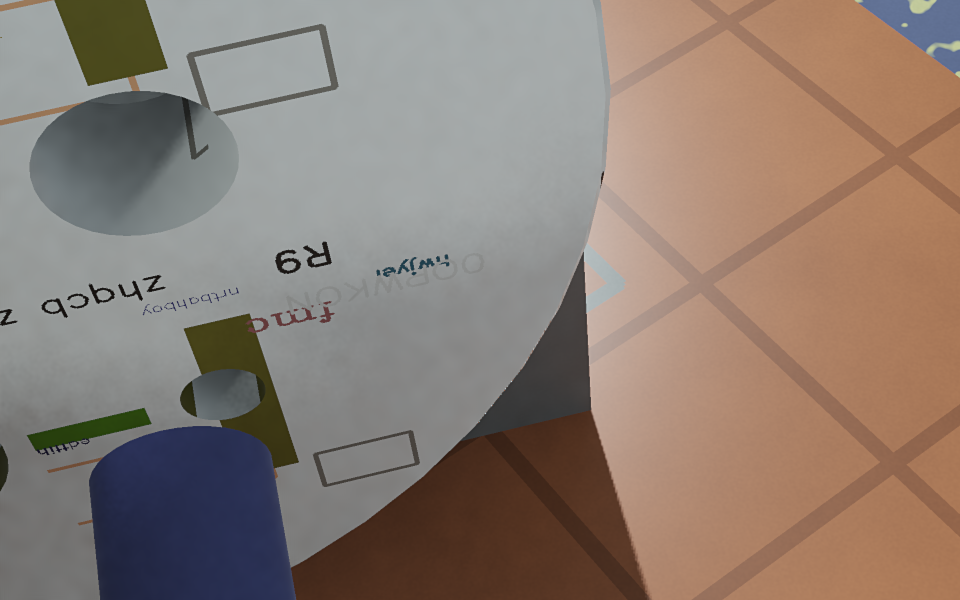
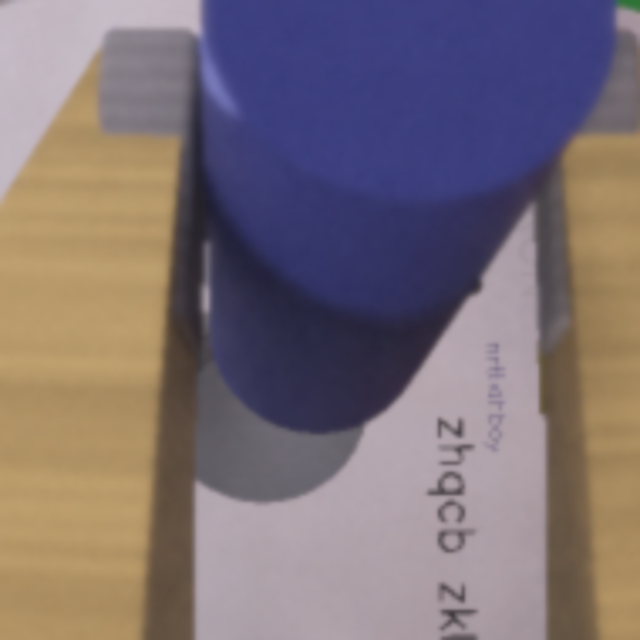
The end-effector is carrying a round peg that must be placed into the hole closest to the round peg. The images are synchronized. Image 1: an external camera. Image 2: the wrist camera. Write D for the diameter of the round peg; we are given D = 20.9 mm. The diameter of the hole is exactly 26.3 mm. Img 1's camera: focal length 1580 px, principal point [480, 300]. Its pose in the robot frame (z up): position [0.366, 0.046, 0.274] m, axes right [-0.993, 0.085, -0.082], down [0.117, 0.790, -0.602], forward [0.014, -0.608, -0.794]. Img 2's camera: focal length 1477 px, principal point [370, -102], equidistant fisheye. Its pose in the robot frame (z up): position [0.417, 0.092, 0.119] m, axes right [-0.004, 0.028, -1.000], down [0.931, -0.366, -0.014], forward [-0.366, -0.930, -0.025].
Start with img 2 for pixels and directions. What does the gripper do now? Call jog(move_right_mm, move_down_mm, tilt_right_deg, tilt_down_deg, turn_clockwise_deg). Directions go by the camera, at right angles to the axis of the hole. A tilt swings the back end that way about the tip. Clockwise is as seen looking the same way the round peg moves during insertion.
jog(-7.1, -0.4, -4, 0, 0)
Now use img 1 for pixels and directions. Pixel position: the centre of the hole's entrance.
[136, 166]
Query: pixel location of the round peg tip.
[181, 474]
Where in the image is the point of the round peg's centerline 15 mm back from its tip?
[197, 592]
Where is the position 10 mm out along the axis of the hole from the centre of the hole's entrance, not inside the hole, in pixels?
[143, 224]
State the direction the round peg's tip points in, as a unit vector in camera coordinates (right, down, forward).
[-0.22, -0.81, 0.55]
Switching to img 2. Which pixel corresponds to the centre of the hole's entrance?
[262, 399]
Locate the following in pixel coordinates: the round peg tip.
[317, 328]
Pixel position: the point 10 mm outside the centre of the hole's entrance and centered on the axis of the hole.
[259, 385]
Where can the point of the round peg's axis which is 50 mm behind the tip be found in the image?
[364, 164]
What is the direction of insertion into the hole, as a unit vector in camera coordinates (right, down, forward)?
[-0.03, 0.49, 0.87]
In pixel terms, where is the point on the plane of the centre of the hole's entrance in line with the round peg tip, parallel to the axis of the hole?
[319, 403]
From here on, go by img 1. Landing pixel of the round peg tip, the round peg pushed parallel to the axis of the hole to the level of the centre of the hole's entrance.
[146, 203]
